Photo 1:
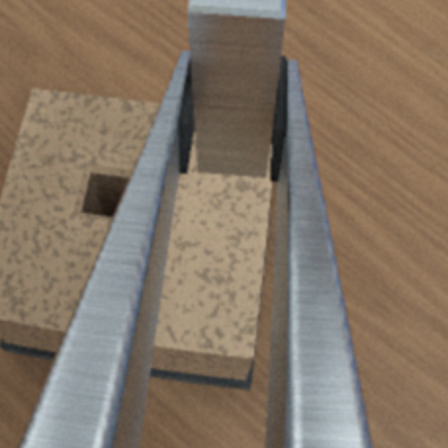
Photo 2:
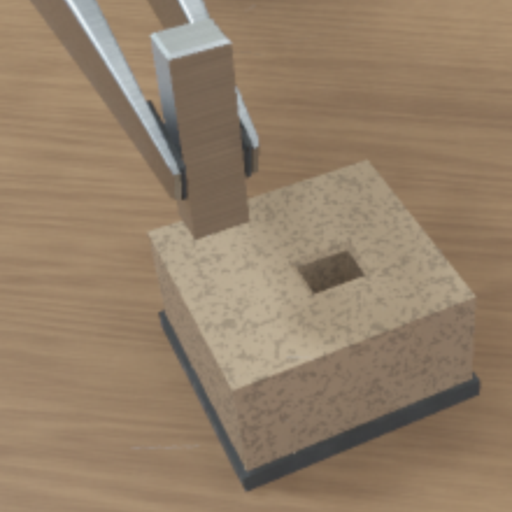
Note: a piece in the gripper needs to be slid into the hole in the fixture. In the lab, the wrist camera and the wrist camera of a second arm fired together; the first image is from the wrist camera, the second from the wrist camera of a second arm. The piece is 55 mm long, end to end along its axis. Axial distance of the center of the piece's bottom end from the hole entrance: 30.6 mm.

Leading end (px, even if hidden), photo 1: [233, 154]
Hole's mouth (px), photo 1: [113, 193]
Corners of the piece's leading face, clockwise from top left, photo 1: [206, 134], [264, 138], [262, 175], [201, 171]
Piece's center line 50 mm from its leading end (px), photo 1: [238, 6]
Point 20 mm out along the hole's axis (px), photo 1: [104, 159]
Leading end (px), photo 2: [214, 220]
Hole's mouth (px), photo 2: [330, 267]
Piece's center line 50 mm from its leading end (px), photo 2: [192, 55]
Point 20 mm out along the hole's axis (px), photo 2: [326, 214]
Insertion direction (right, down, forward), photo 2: [0.00, 0.71, 0.70]
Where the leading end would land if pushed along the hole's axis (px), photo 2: [228, 303]
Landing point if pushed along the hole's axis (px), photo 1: [229, 208]

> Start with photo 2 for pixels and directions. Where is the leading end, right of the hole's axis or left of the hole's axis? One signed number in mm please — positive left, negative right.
29.3

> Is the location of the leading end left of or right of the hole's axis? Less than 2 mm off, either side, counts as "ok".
Left

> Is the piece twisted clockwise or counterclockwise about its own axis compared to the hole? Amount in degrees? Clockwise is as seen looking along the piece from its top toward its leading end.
Counterclockwise, 1.9 degrees

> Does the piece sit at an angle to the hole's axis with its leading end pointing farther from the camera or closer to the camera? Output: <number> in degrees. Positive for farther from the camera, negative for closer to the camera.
0.3

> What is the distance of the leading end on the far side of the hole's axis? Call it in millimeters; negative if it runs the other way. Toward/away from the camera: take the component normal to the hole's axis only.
-9.5

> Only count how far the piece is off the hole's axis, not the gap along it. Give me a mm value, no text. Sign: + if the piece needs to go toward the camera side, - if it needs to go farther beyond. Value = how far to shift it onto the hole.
-9.5

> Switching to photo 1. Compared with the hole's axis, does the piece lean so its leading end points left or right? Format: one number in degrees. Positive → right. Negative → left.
1.1

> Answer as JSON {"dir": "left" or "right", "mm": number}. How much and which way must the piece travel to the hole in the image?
{"dir": "left", "mm": 29.8}

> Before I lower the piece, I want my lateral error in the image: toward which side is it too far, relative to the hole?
The right.
